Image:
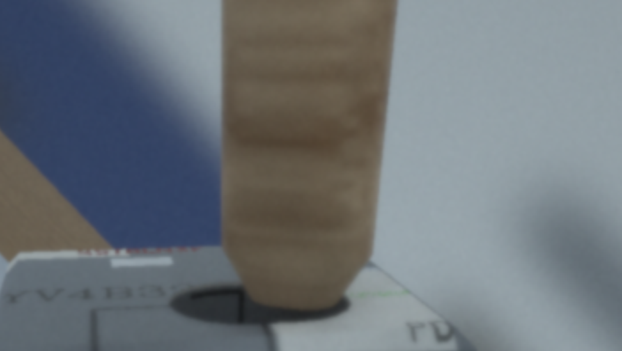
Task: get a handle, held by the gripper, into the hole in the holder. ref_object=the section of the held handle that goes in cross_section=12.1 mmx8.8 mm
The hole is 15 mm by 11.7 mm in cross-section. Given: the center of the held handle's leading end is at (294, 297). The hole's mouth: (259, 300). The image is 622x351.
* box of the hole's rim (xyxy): [168, 280, 350, 325]
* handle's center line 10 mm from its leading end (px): (300, 168)

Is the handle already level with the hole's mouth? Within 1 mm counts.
yes
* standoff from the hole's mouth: 0.2 mm
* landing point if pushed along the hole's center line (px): (293, 299)

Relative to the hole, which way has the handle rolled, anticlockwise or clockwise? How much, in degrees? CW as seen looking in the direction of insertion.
30.1° clockwise

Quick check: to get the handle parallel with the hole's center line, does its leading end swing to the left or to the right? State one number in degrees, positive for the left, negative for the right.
+0.6

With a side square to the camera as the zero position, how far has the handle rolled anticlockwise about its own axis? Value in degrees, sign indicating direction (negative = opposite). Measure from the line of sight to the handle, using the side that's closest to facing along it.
-15.4

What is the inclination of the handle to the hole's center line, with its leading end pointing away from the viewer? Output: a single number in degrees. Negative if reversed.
+0.7
